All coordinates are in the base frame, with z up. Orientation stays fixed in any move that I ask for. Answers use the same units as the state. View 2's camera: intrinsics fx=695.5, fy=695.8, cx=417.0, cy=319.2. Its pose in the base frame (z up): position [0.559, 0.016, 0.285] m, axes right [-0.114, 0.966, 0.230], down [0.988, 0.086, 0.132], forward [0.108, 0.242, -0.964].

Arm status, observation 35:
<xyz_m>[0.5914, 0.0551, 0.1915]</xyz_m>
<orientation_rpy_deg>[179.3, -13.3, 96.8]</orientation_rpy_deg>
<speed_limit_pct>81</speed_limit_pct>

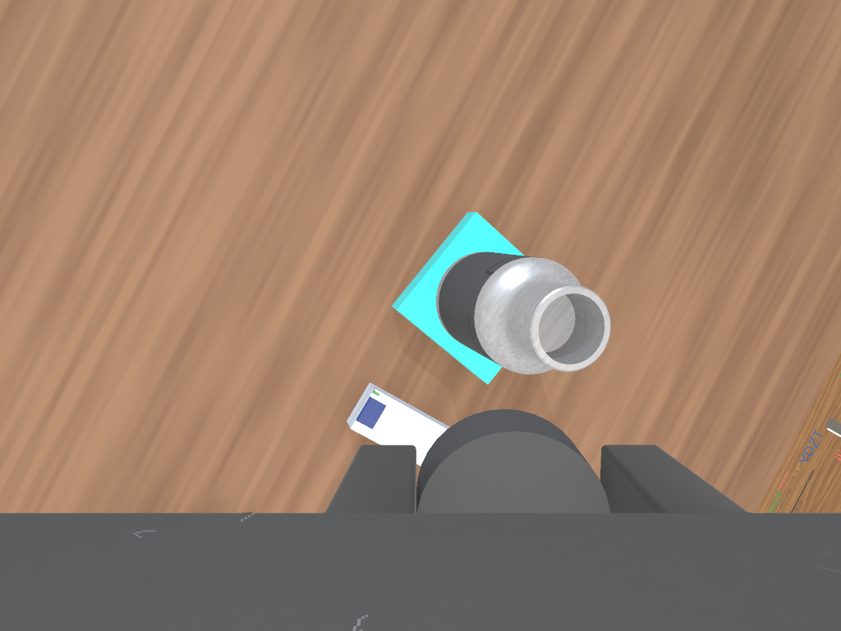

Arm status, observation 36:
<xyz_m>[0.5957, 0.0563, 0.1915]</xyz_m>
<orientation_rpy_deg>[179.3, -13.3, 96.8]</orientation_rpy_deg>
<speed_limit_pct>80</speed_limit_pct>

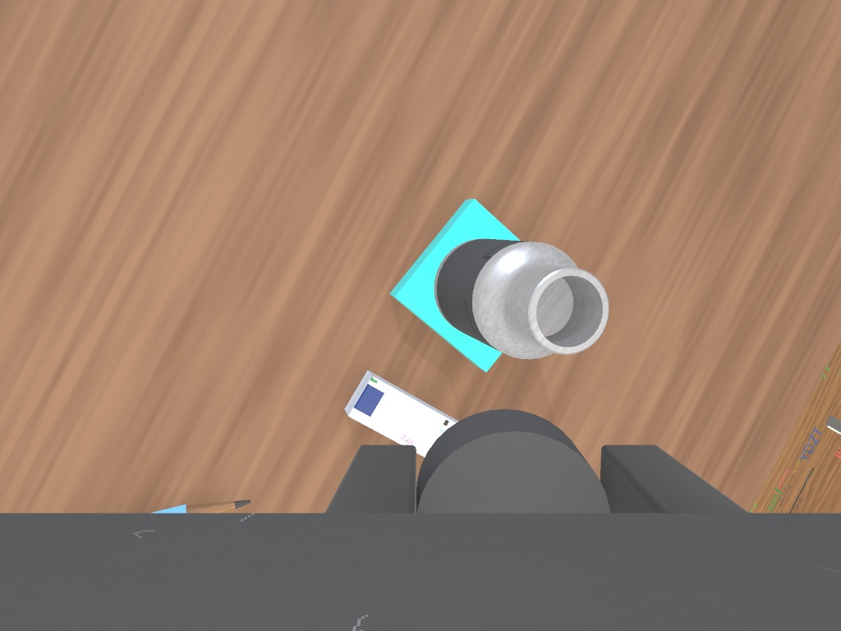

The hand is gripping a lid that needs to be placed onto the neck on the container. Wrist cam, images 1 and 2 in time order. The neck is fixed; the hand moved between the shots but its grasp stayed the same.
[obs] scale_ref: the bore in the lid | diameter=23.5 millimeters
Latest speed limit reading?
80%

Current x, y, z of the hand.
[0.5957, 0.0563, 0.1915]

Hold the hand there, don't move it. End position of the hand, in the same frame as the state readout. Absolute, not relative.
[0.5957, 0.0563, 0.1915]
